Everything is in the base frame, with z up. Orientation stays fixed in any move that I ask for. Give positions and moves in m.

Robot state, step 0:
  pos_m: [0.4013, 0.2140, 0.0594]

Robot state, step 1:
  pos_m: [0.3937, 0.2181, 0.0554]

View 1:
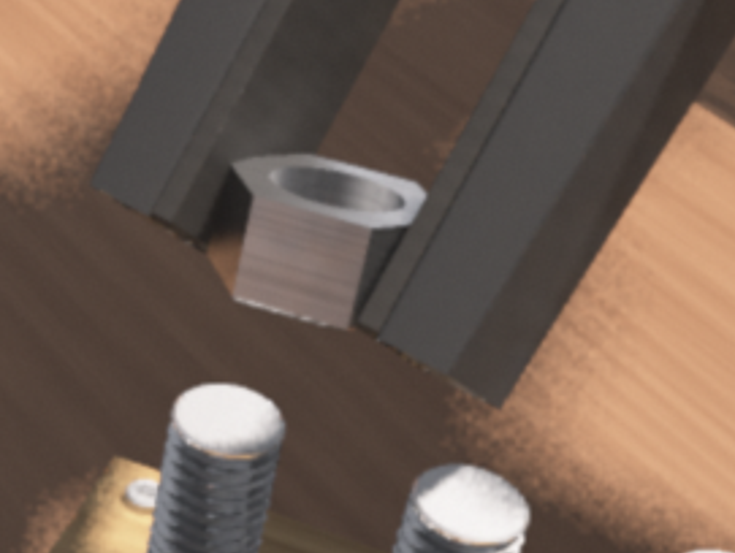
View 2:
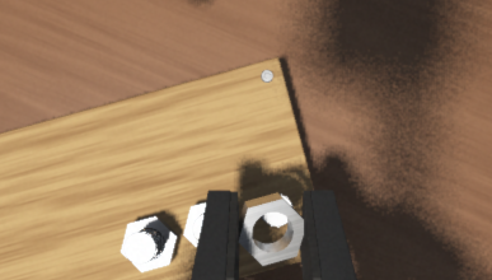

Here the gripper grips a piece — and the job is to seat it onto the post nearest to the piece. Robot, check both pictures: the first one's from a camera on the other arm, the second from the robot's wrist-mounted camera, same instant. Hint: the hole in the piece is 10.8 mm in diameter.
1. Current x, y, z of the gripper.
[0.3937, 0.2181, 0.0554]
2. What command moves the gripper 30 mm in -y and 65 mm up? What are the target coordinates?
[0.3937, 0.1881, 0.1204]
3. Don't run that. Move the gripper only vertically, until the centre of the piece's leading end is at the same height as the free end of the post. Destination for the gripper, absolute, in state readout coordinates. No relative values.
[0.3937, 0.2181, 0.0424]
